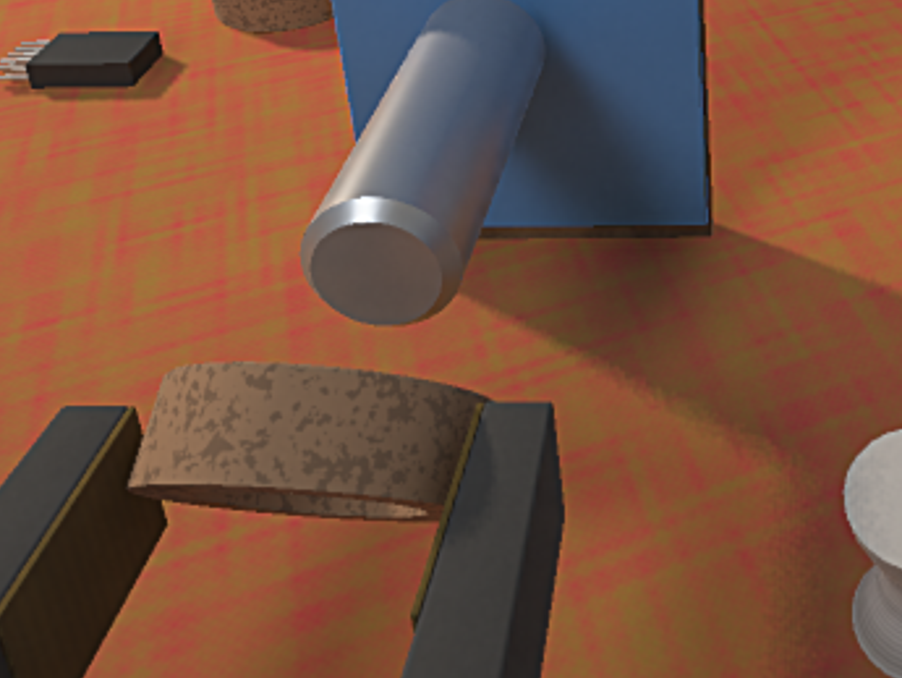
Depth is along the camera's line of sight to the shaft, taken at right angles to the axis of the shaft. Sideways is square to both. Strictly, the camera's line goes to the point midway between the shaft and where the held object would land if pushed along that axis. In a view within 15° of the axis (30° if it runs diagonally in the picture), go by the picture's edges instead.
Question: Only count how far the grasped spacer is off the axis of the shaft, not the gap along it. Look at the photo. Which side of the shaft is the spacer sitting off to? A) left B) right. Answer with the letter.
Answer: B

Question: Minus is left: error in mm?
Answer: 1.9 mm

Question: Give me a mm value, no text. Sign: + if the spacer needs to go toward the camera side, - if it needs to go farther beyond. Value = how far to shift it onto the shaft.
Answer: 3.6

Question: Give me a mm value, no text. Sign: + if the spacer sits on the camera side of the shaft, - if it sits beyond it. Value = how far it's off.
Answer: -3.6

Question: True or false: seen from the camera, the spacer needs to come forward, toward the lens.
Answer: True

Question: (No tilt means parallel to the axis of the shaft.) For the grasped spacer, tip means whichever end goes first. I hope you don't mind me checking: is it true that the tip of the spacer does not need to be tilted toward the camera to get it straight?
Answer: Yes

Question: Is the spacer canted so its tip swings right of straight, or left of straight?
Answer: Left
